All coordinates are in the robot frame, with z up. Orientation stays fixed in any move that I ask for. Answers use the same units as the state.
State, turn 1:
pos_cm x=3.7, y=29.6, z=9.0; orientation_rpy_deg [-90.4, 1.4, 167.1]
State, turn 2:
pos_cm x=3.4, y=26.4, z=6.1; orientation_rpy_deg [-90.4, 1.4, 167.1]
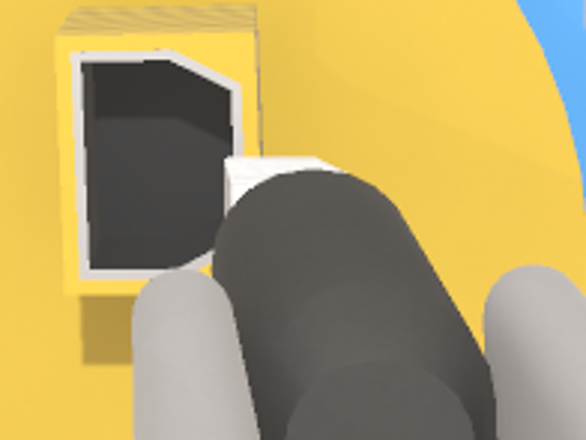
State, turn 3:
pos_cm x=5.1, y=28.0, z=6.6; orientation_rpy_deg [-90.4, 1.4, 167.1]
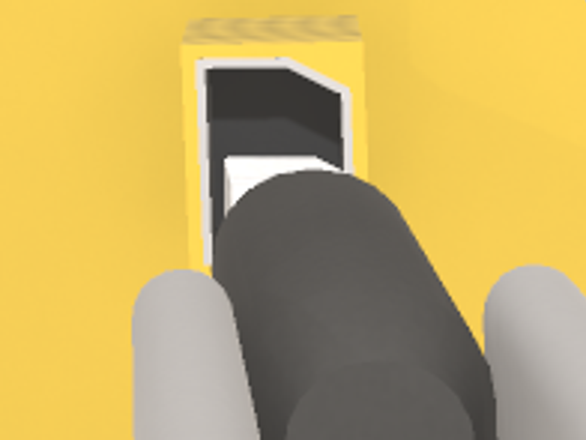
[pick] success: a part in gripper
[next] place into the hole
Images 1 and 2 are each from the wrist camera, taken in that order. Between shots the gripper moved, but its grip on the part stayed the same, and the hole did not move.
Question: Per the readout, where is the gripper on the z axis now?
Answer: 6.6
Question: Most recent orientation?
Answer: [-90.4, 1.4, 167.1]
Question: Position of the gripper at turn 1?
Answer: x=3.7, y=29.6, z=9.0
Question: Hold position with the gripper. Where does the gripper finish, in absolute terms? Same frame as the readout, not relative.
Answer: x=5.1, y=28.0, z=6.6
